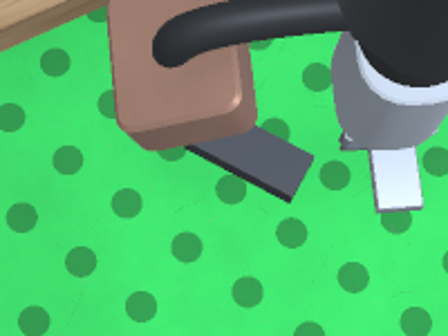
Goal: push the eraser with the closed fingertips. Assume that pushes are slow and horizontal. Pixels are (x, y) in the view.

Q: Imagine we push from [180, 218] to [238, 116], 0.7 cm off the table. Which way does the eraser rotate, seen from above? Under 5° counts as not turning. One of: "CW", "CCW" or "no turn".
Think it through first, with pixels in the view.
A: In the view, it goes mostly up.
The center of mass is at [248, 152].
The push's line passes left of the center of mass.
Pushing up, left of the center of mass, turns it clockwise.
Answer: CW
